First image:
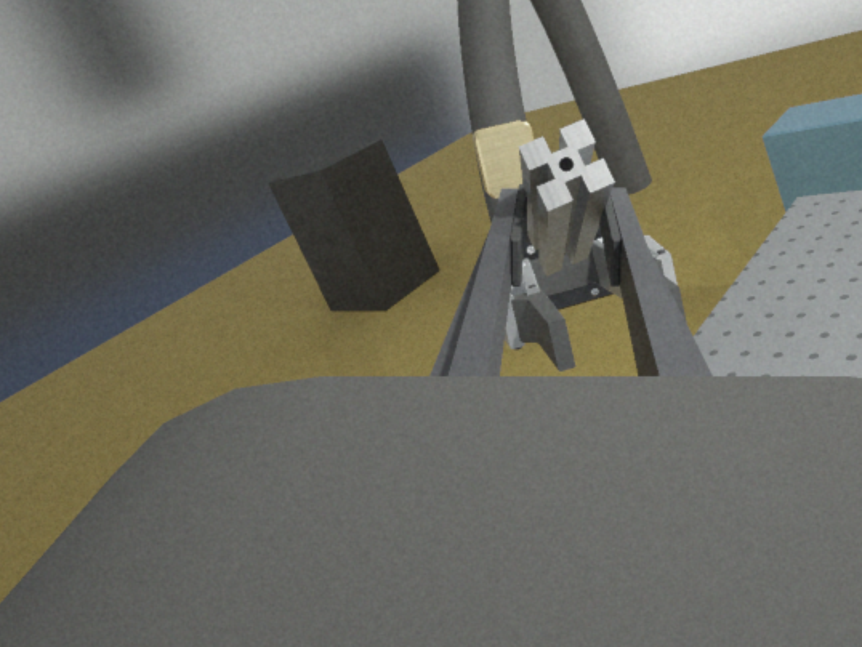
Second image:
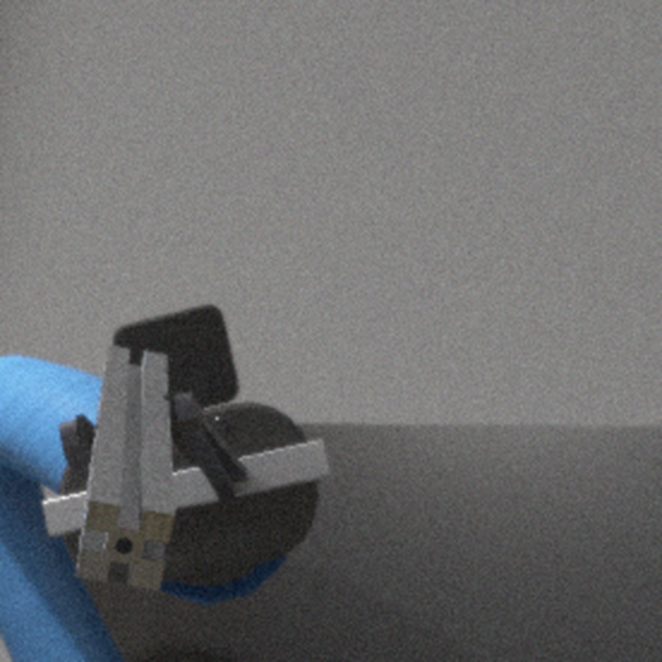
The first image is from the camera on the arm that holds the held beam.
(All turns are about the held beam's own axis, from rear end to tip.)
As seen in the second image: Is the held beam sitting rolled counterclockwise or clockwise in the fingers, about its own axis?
clockwise
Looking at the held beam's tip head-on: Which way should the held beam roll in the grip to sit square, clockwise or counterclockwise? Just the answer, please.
counterclockwise
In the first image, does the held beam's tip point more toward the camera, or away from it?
away
